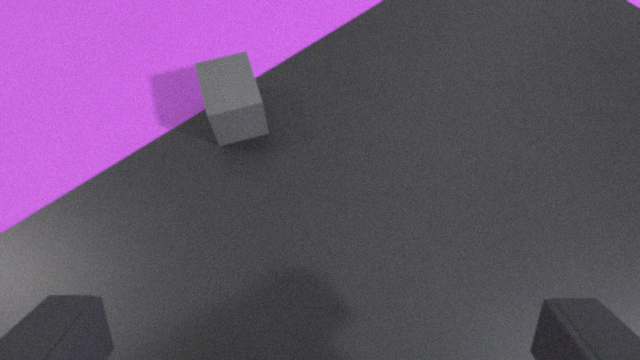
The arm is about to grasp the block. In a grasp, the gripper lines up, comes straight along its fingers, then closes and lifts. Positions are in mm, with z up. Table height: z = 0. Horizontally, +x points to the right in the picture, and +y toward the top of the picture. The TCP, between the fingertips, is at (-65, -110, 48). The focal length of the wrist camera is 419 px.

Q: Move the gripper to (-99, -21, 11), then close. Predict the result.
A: It's held firmly, and lifts cleanly.
